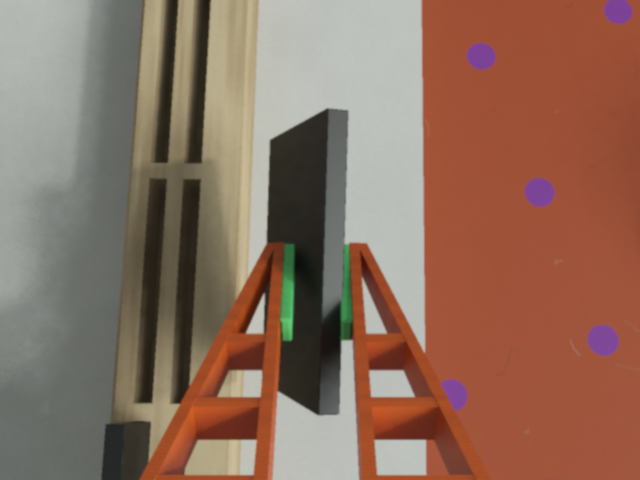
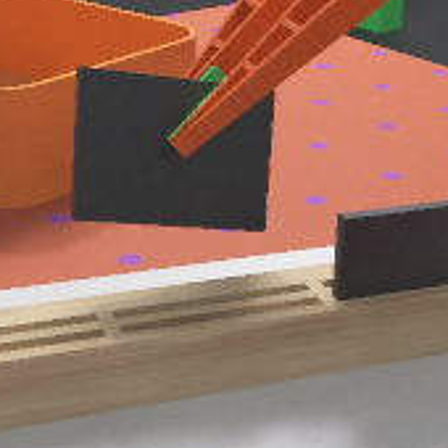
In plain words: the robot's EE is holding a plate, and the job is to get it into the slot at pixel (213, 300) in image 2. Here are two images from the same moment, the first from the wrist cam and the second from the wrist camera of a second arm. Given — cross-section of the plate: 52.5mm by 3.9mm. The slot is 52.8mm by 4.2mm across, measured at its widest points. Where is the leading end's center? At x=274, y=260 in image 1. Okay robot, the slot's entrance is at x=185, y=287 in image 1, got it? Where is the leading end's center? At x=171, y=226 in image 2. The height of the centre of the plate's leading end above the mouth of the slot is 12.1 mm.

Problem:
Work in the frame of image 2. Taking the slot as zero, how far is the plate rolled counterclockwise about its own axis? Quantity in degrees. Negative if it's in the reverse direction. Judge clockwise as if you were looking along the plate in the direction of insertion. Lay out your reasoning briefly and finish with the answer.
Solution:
Across its leading end, its midline runs from x=72, y=220 to x=262, y=232
Matched to the slot, that would run from x=72, y=220 to x=263, y=232
So it's rolled about 1° counterclockwise
Answer: 1

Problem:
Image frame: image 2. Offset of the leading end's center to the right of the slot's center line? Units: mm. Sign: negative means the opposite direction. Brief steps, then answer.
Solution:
Leading end at x=171, y=226, slot at x=213, y=300
Gap along the axis ≈ 12.1 mm
Pushed straight in, it lands at x=171, y=268
Its miss has a component of 41.5 px left
Scale that way ≈ 3.81 px/mm
Offset = 41.5 / 3.81 = 10.9 mm
Answer: -10.9

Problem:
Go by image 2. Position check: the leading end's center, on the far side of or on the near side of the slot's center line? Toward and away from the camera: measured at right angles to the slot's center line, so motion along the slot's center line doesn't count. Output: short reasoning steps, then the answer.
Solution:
Image 2: leading end at x=171, y=226, slot at x=213, y=300
Image 1: leading end at x=274, y=260, slot at x=185, y=287
Let g be the gap along the axis, d the offset away from image 2's camera, and s the offset to the right in image 2
s ≈ -10.9 mm
In image 2 it looks 19.2 mm out along the axis: 0.89 g + 0.46 d + 0.01 s = 19.2
In image 1 it looks -10.1 mm out along the axis: 0.23 g - 0.9 d - 0.37 s = -10.1
Solving: g = 12.0 mm, d = 18.8 mm
Answer: Far side

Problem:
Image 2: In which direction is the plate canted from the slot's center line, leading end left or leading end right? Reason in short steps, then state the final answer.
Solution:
Leading end at x=171, y=226
30 mm back along its center line: x=177, y=108
If it were straight, that would be at x=169, y=113
The difference has a component of 7.9 px right
At about 3.97 px/mm, that's 7.9 / 3.97 = 2.0 mm
Its rear end leans asin(2.0 / 30) = 4° that way, so its leading end points left
Answer: Left

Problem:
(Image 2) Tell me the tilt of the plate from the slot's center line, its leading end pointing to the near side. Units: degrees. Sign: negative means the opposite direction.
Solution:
22

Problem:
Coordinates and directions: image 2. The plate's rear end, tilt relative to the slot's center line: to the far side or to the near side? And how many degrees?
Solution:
Far side, 22°
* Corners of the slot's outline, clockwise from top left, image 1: x=183, y=178, x=200, y=179, x=188, y=404, x=169, y=404
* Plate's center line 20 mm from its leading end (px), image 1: x=302, y=260
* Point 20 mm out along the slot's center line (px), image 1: x=169, y=273
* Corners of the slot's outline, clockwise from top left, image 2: x=110, y=311, x=305, y=283, x=311, y=289, x=115, y=318
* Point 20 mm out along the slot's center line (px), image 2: x=213, y=227
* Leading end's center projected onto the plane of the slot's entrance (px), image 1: x=277, y=269
